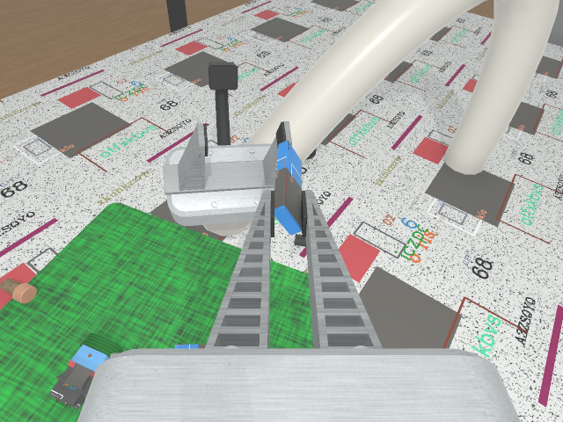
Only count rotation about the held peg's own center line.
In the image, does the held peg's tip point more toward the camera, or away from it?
Away
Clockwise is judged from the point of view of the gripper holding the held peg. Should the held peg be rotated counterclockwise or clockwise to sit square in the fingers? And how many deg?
30.4° clockwise
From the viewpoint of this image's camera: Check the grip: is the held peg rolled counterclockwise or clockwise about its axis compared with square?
Counterclockwise
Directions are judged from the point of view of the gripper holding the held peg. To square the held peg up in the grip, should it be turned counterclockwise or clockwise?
Clockwise
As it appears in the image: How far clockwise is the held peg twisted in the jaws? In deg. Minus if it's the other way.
-30.4
